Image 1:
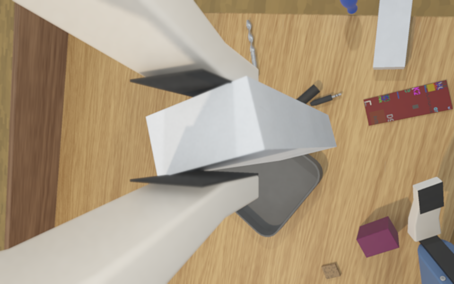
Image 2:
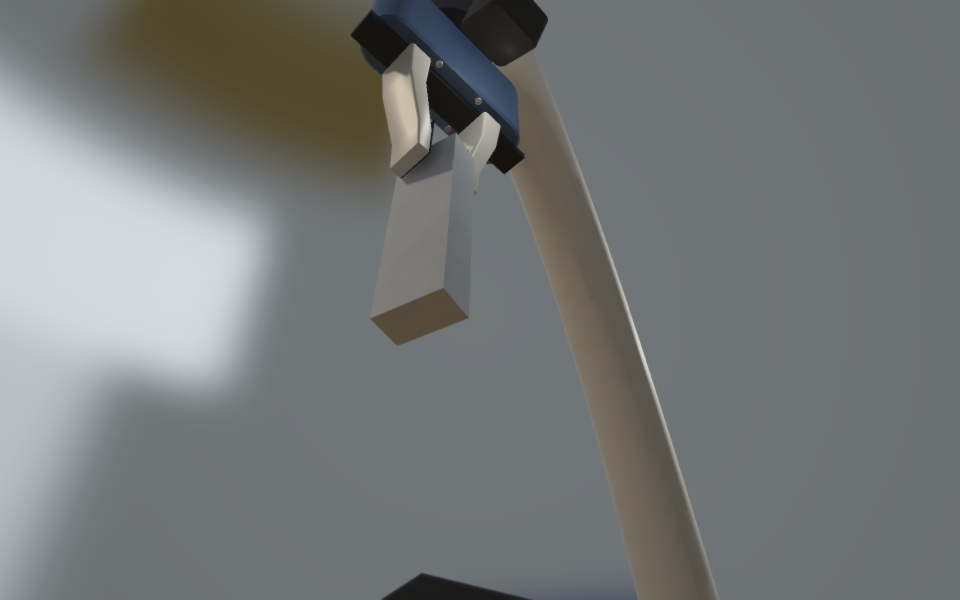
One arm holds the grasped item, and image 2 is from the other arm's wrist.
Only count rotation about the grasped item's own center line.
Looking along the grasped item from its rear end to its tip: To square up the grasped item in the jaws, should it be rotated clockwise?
yes

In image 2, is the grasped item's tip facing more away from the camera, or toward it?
toward
